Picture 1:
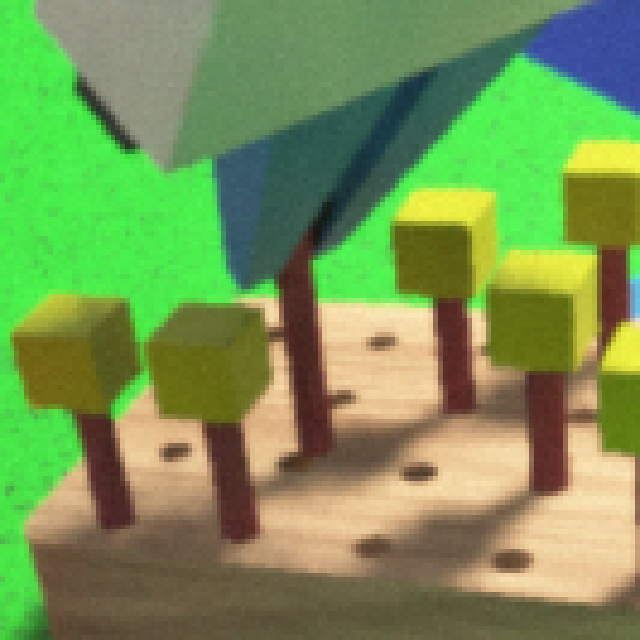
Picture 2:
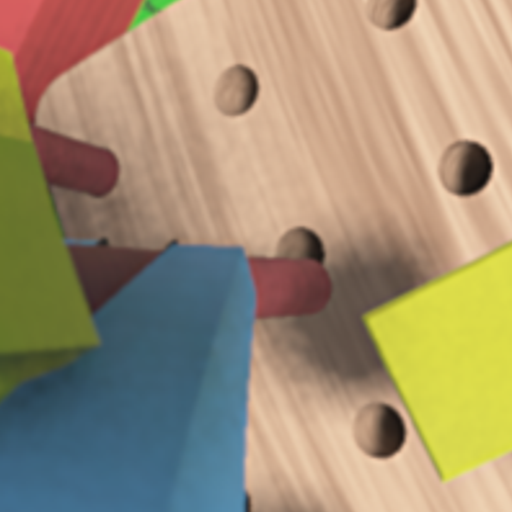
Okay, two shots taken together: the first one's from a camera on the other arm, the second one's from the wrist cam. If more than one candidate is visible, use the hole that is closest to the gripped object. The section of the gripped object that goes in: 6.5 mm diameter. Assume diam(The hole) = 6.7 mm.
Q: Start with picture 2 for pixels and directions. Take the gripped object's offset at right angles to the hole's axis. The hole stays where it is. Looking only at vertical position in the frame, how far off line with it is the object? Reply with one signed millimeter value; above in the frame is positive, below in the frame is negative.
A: -4 mm

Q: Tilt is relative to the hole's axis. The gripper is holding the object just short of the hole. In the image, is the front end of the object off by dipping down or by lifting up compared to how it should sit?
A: up

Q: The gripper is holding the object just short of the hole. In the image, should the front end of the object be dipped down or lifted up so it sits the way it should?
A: down

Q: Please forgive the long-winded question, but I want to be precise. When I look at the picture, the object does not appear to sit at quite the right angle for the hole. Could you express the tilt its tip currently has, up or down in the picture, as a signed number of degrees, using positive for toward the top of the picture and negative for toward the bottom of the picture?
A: +2.8°

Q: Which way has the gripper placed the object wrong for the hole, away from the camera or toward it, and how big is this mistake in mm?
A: Toward the camera, 3 mm.
